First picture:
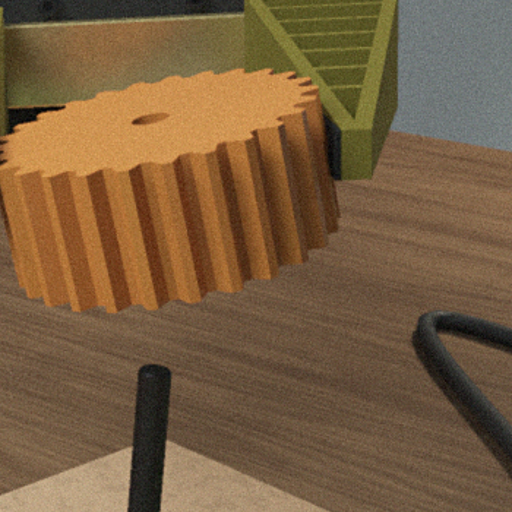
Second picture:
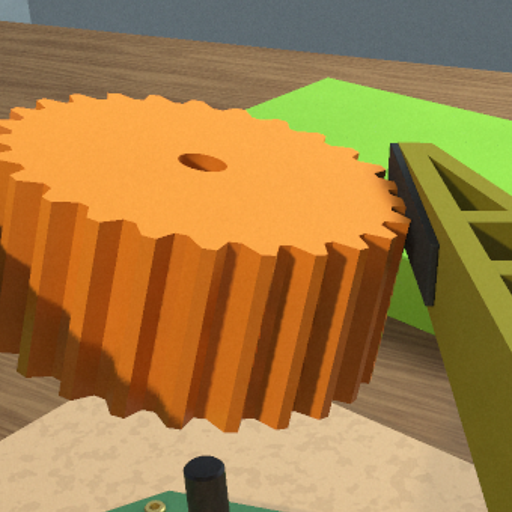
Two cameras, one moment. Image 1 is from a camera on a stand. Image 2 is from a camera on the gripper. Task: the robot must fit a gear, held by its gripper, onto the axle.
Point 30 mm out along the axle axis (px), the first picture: (168, 198)
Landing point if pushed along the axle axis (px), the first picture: (166, 373)
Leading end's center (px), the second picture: (173, 316)
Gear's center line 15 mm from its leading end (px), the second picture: (193, 211)
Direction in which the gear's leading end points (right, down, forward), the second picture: [-0.17, 0.93, 0.32]
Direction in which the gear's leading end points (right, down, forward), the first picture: [0.22, 0.93, 0.29]
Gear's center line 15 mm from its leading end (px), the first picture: (158, 158)
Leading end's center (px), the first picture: (176, 244)

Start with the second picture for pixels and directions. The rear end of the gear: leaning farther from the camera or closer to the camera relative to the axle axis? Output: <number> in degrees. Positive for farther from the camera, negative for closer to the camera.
1
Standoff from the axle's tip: 23 mm
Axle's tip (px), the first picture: (155, 369)

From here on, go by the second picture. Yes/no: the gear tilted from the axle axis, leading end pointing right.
No

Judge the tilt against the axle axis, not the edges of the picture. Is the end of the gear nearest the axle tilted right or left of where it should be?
left

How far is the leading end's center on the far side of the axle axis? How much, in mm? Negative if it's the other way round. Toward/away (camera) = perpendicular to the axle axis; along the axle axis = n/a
2
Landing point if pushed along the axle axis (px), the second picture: (191, 460)
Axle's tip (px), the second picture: (203, 466)
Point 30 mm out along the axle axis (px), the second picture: (180, 270)

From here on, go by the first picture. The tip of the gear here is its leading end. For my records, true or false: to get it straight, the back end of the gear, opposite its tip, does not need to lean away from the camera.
False

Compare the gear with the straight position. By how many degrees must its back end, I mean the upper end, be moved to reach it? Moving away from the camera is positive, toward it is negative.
+4°

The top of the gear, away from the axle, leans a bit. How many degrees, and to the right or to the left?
16° to the left
